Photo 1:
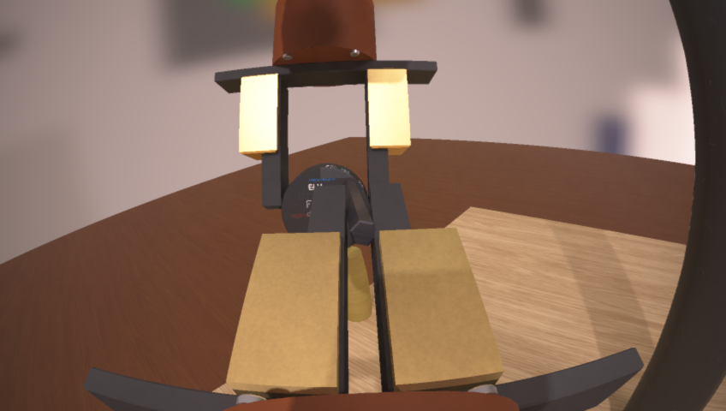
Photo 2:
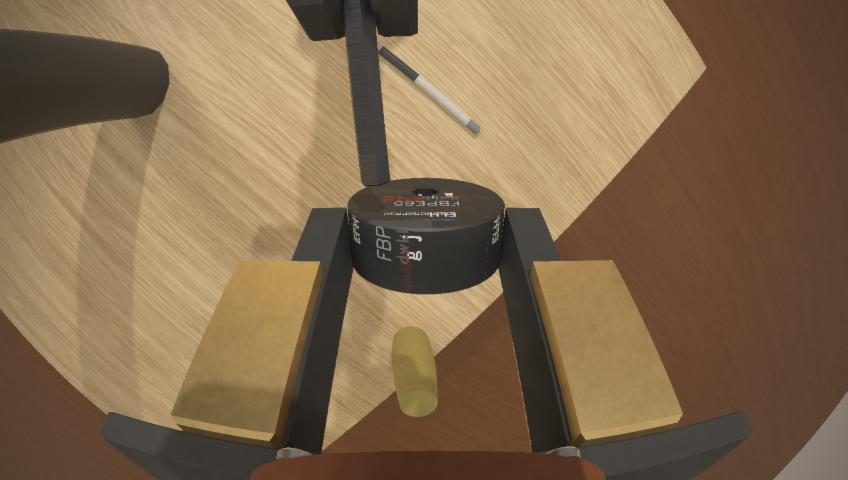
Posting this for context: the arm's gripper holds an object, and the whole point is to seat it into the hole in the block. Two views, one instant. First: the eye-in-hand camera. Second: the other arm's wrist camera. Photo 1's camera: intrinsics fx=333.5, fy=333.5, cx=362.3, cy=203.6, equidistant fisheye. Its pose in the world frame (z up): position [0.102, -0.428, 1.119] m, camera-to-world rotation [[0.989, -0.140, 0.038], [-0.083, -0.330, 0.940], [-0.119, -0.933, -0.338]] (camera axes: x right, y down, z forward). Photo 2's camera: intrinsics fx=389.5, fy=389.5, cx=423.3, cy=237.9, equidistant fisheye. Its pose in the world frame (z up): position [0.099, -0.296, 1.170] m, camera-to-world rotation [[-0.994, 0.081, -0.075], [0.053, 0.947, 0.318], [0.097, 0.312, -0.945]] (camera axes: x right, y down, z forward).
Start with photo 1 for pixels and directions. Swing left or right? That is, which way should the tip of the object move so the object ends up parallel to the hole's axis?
right

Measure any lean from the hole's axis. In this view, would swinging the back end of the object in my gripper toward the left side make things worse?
No

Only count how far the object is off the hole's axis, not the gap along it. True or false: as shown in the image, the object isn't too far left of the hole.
True

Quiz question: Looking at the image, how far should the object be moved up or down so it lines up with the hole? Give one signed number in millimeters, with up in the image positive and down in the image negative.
-20.0 mm

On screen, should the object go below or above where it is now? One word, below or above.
below

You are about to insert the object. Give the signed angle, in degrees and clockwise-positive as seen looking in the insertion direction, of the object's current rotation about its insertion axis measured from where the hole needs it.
+14°
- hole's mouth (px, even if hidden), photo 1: x=326, y=223
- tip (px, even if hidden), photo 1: x=349, y=187
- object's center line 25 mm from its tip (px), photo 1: x=352, y=199
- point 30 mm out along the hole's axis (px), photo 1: x=320, y=244
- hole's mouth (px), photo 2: x=425, y=192
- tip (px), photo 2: x=375, y=182
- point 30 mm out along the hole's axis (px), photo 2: x=425, y=92
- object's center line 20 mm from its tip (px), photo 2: x=367, y=102
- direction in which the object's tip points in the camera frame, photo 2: [0.07, 0.91, 0.41]
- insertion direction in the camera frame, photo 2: [0.00, 0.91, 0.42]
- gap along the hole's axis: 0.88 cm
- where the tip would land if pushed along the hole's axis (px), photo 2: x=377, y=215
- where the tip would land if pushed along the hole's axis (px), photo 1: x=349, y=184
